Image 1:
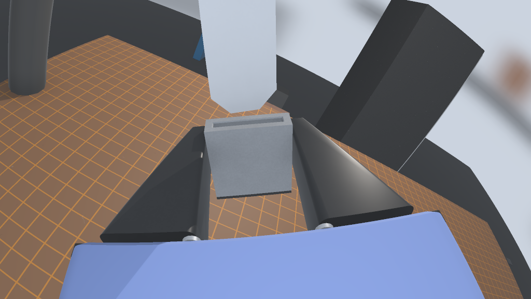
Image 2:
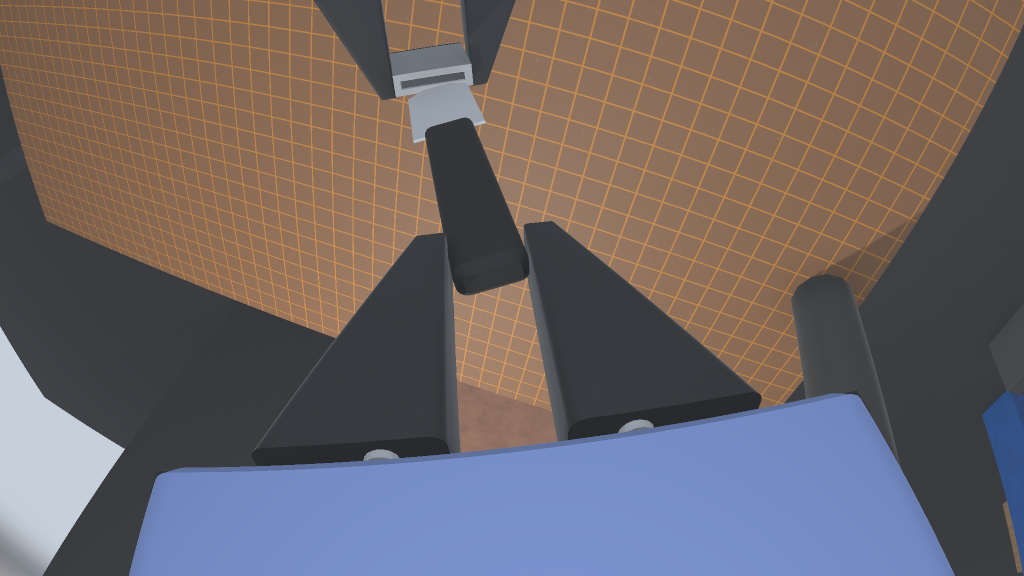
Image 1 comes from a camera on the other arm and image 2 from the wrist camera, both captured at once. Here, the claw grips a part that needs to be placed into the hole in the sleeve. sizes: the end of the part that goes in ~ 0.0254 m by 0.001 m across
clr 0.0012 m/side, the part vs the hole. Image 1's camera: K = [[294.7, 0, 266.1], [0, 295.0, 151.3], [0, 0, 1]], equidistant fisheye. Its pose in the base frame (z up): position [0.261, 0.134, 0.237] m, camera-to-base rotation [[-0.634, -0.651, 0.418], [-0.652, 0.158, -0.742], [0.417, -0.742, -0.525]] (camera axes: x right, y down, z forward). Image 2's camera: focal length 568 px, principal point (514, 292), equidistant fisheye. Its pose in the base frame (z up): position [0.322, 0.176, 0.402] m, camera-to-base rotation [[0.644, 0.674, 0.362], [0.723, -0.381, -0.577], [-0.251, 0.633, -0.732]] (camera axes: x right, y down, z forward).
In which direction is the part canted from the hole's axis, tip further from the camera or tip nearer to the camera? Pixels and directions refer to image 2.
Further
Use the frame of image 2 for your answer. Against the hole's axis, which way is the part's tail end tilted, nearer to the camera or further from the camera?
Nearer
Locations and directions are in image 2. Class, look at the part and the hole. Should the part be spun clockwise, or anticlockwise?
clockwise
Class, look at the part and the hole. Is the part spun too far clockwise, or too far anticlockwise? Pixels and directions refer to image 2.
anticlockwise
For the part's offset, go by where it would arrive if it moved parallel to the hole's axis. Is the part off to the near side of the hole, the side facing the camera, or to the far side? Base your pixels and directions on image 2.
far
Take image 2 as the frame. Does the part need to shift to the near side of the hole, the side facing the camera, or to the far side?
near
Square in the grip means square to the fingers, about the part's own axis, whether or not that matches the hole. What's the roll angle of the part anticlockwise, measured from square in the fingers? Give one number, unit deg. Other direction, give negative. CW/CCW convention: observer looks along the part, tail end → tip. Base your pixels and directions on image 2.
7.7
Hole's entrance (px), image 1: (247, 121)
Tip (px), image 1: (245, 110)
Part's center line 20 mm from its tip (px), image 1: (241, 64)
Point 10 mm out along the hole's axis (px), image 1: (245, 99)
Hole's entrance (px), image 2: (433, 80)
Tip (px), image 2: (436, 87)
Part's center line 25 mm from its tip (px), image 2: (441, 104)
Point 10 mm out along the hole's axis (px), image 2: (435, 87)
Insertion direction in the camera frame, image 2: [-0.21, -0.64, 0.73]
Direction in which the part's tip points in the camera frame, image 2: [-0.20, -0.59, 0.78]
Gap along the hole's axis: 4 mm
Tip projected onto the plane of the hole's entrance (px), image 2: (435, 84)
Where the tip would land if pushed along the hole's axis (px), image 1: (245, 119)
